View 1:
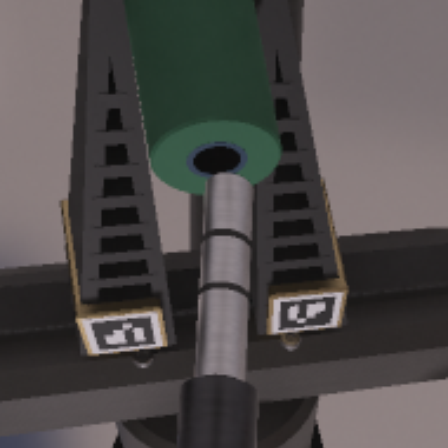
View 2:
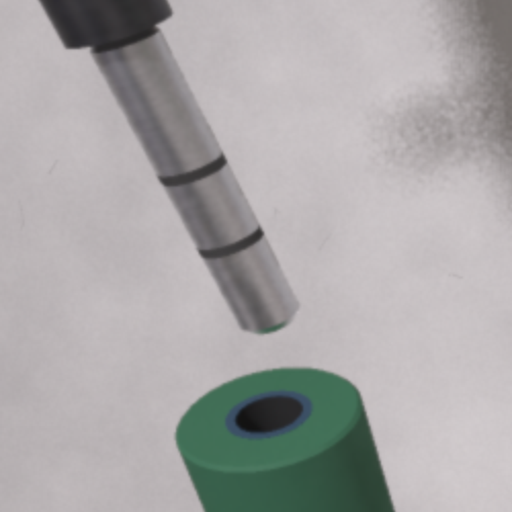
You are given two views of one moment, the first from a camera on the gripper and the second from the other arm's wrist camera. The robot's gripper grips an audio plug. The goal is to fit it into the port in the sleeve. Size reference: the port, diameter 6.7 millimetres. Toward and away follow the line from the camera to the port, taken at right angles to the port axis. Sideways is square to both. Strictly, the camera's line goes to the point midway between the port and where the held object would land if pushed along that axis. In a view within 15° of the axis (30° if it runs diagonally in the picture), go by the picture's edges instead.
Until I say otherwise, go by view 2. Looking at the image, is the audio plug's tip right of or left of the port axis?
right
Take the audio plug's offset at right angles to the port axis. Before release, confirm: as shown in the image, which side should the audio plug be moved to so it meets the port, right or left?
Left
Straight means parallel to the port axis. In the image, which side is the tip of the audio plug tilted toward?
Right
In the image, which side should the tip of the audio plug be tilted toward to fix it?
Left
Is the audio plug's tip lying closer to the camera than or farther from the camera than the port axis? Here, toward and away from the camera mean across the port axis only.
farther
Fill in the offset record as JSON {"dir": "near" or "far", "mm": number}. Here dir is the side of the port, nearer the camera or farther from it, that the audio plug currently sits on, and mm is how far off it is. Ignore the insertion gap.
{"dir": "far", "mm": 5.1}
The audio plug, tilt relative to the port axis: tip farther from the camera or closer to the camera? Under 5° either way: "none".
closer
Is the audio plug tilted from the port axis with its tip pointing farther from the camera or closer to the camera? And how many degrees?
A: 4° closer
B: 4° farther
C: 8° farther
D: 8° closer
D
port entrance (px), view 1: (217, 160)
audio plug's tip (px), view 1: (229, 182)
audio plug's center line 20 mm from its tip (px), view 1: (222, 319)
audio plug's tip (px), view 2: (274, 323)
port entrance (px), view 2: (269, 414)
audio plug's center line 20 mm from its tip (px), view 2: (176, 137)
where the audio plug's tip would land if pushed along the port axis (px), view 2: (293, 381)
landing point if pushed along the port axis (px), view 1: (220, 133)
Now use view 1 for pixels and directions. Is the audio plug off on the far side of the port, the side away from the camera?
No
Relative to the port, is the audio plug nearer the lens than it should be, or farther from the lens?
Nearer
